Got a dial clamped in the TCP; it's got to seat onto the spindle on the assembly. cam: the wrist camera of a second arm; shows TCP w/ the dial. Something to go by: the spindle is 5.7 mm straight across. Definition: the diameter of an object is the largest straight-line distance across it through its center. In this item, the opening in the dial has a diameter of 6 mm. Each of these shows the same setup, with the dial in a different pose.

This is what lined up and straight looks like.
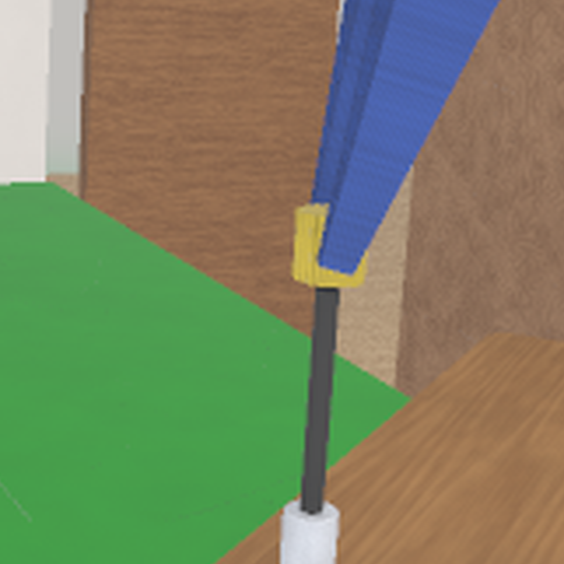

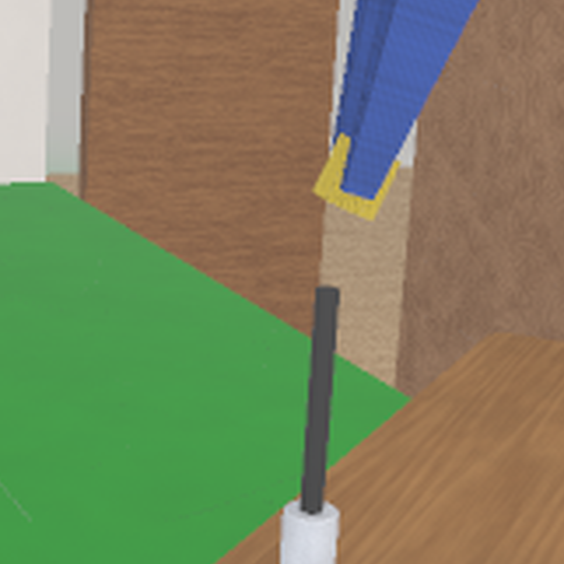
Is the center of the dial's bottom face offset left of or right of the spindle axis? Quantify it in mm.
Right, 2.2 mm
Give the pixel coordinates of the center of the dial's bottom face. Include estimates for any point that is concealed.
(343, 205)
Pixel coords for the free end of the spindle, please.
(327, 289)
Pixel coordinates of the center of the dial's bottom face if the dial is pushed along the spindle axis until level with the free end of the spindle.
(339, 263)
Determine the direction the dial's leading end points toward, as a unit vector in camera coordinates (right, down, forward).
[-0.43, 0.89, 0.17]
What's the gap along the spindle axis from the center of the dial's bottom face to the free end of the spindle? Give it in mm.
14.8 mm

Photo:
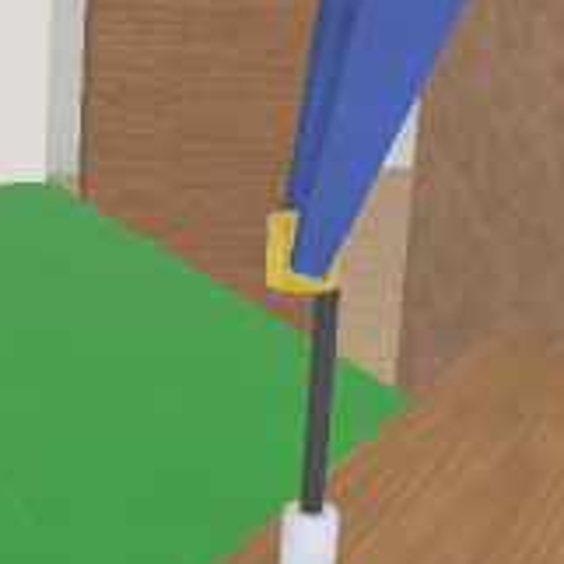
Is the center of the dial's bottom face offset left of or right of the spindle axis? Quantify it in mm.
Left, 6.1 mm
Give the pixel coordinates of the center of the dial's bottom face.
(301, 284)
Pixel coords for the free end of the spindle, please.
(327, 289)
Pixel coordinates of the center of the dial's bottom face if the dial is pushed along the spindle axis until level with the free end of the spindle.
(301, 286)
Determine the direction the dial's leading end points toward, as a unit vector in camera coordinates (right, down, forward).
[-0.06, 0.97, 0.23]
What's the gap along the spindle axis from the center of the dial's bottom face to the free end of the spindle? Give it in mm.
0.4 mm

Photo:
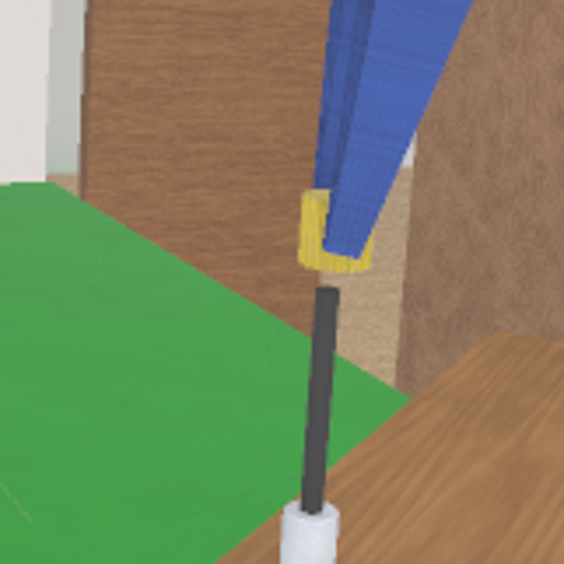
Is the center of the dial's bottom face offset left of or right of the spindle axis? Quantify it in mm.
Right, 1.1 mm
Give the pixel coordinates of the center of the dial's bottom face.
(334, 263)
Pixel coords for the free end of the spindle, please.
(327, 289)
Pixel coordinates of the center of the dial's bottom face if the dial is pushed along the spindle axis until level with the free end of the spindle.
(332, 291)
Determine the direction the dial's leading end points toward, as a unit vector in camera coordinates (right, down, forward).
[-0.06, 0.96, 0.26]
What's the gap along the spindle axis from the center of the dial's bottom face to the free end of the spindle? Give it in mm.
6.5 mm
